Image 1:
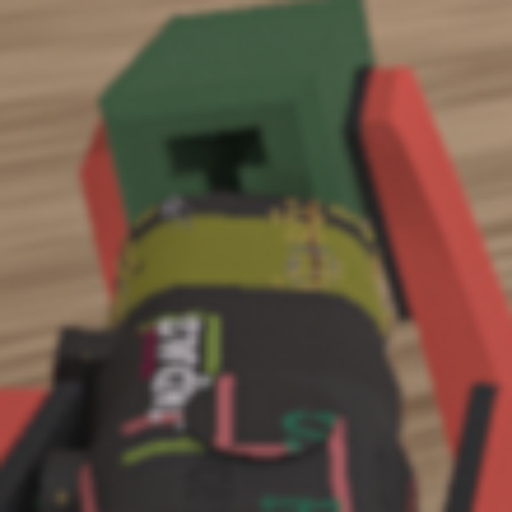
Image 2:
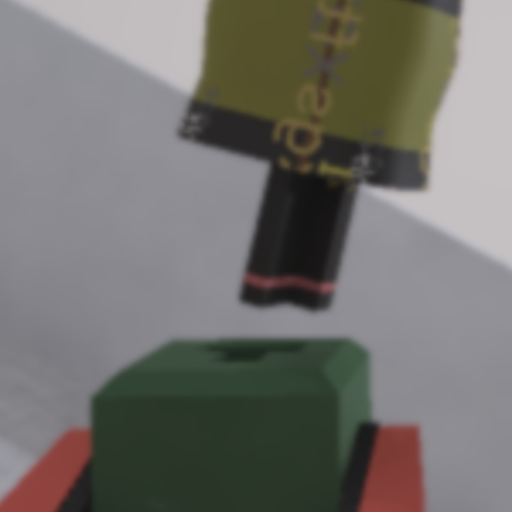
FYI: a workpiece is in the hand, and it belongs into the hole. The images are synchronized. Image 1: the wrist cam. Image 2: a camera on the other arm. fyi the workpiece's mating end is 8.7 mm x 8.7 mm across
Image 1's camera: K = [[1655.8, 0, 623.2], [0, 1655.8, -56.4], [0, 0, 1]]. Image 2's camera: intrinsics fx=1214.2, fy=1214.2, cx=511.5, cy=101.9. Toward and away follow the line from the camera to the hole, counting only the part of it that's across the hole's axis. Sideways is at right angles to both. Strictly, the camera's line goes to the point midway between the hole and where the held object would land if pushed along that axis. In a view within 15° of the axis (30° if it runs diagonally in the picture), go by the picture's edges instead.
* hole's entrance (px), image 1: (221, 178)
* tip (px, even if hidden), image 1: (248, 232)
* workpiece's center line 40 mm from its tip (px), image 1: (246, 443)
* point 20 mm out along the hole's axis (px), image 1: (164, 268)
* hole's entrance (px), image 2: (246, 351)
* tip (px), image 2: (271, 302)
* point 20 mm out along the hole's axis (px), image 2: (244, 153)
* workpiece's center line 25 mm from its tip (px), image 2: (329, 54)
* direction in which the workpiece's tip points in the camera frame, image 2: [-0.23, 0.97, -0.01]
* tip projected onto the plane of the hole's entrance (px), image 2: (272, 358)
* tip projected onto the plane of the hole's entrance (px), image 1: (261, 208)
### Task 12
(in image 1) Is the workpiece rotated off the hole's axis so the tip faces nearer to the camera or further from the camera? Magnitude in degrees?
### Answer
further, 8.8°
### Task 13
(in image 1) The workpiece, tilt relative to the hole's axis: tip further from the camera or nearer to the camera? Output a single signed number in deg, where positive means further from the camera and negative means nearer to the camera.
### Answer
8.8
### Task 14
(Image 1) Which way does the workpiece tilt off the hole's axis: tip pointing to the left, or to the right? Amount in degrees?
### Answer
left, 11.0°
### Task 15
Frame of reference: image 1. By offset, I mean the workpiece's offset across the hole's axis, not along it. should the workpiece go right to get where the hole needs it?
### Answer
no
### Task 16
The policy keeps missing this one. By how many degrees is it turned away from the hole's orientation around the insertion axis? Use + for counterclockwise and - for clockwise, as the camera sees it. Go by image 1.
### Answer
-16.9°
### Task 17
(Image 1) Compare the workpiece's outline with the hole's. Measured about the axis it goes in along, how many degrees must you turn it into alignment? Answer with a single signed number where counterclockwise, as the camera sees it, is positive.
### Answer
+16.9 degrees
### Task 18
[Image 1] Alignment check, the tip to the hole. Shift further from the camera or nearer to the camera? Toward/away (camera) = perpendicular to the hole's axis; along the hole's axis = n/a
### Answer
nearer
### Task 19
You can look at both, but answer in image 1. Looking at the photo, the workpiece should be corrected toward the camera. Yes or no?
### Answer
Yes
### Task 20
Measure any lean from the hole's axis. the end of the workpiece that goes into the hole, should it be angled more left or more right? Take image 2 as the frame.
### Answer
right
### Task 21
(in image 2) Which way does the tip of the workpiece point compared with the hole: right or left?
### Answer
Left
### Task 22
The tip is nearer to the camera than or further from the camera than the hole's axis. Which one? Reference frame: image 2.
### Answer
nearer
